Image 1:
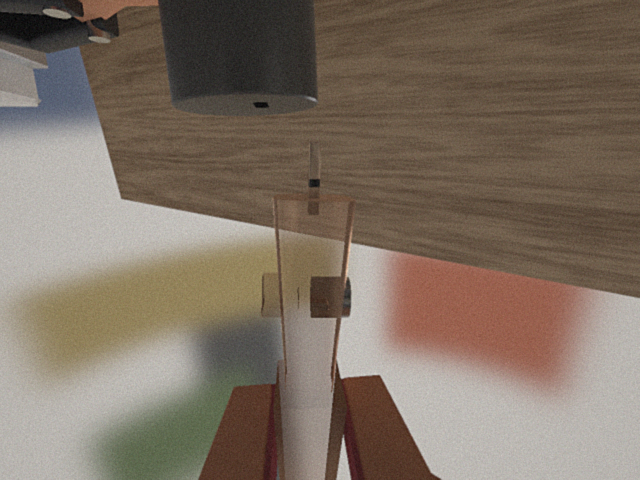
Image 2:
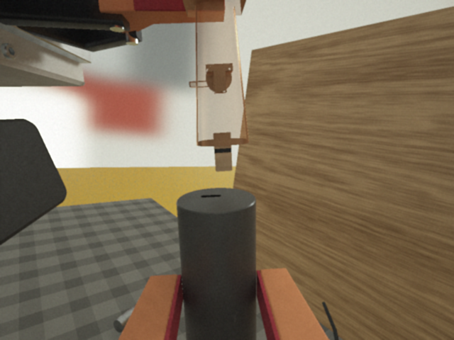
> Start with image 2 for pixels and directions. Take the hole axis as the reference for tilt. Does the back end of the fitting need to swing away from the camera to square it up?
Yes
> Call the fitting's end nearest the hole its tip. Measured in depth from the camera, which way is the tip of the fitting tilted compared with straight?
Away from the camera
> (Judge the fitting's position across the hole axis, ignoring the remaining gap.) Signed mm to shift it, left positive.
4.5 mm
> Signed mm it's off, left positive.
-4.5 mm
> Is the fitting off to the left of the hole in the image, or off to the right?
It's off to the right.
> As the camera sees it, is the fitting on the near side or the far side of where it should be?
the far side
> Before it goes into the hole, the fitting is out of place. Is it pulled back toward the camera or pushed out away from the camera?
Pushed out
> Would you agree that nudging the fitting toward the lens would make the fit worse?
No
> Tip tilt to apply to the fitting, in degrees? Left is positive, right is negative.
+2°
